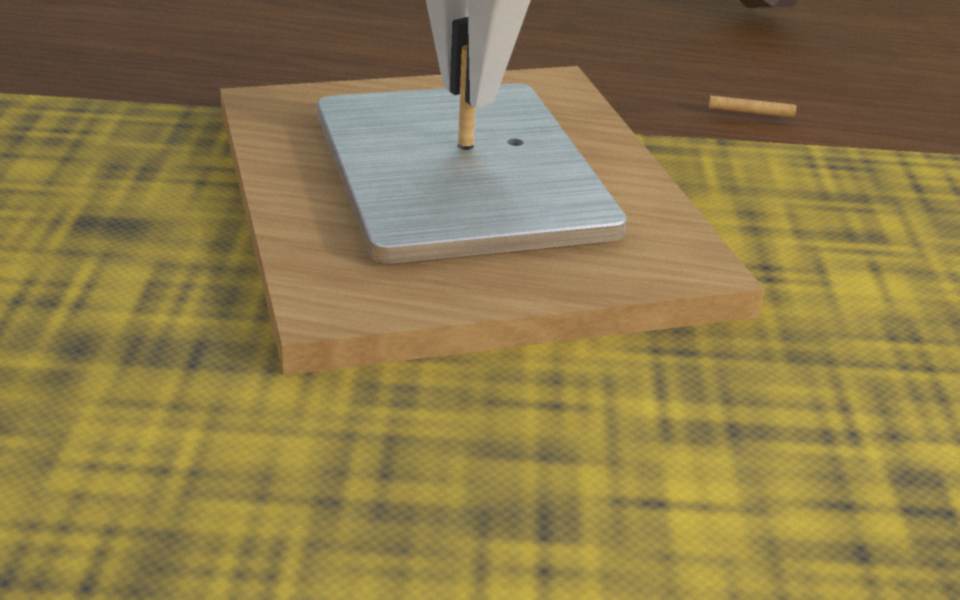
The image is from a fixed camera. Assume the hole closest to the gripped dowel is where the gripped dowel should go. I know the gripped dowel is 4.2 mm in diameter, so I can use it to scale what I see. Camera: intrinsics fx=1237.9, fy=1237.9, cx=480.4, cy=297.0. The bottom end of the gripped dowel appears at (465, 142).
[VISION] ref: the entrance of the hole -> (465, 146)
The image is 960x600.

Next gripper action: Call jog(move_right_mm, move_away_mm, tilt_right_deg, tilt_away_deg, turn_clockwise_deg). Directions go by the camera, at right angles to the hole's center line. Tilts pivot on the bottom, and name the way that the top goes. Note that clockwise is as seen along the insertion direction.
jog(0.0, 0.0, 0, 0, 0)

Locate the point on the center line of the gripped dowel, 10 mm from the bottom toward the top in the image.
(467, 107)

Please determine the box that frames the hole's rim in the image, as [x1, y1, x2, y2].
[457, 142, 473, 149]

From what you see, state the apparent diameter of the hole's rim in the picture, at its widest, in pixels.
17

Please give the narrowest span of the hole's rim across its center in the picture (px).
8

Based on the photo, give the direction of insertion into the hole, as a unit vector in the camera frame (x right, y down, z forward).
[-0.05, 0.83, 0.55]

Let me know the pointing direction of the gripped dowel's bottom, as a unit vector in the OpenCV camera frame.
[-0.05, 0.83, 0.55]

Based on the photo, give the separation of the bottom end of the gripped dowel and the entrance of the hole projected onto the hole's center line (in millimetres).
1

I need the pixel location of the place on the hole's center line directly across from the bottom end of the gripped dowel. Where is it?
(465, 142)

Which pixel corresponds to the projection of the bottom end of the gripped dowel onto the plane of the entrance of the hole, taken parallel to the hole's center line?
(465, 146)
